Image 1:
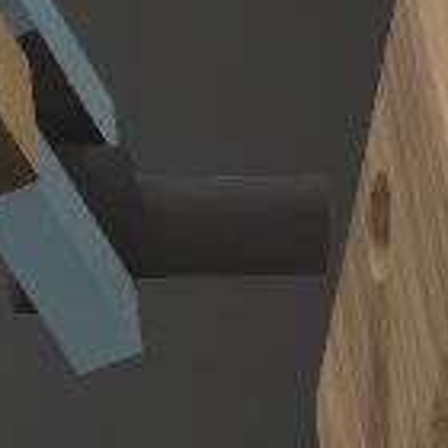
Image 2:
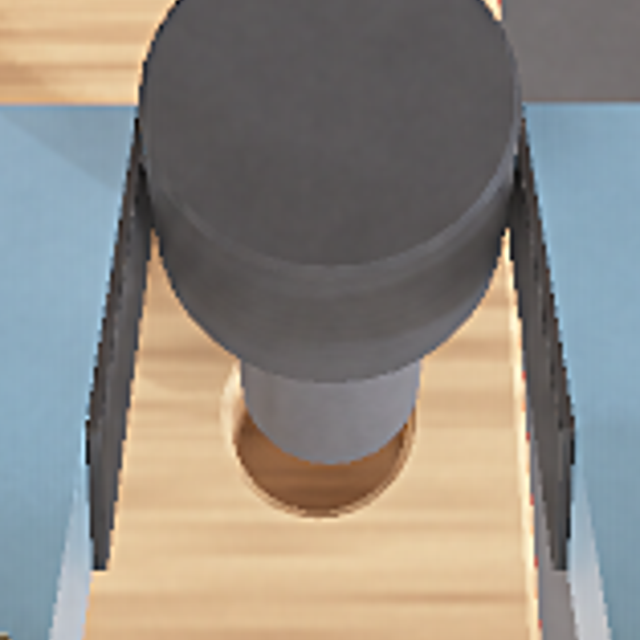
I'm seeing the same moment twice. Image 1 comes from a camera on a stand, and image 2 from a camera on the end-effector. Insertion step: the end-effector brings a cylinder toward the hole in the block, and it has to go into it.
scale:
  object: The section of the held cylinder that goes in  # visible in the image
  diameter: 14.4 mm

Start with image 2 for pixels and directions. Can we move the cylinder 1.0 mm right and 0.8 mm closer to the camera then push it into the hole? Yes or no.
No. That move goes the wrong way. Tilt the cylinder's back end 3 degrees closer to the camera, pivoting on its tip. Shift the cylinder 1.0 mm left and 0.8 mm closer to the camera. Then guide it straight in.

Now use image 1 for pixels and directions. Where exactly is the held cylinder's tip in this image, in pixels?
(322, 224)

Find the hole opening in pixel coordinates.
(379, 226)

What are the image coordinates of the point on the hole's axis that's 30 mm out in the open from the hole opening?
(170, 222)

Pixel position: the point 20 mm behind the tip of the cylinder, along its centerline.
(182, 227)

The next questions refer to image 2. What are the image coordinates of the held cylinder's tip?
(330, 370)

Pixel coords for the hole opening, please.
(318, 413)

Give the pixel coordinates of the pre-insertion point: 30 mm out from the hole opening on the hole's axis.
(316, 274)

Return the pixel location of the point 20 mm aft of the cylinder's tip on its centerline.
(330, 259)

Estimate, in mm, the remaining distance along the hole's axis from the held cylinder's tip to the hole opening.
8.0 mm

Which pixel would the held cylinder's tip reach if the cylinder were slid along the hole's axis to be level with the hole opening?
(330, 403)

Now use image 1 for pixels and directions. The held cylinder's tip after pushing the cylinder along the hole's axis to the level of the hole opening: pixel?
(377, 226)

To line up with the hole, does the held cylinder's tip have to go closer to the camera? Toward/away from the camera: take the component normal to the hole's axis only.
Yes

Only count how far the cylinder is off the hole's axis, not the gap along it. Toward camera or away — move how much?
1.3 mm toward the camera.

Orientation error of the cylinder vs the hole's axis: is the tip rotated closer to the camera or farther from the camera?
Closer
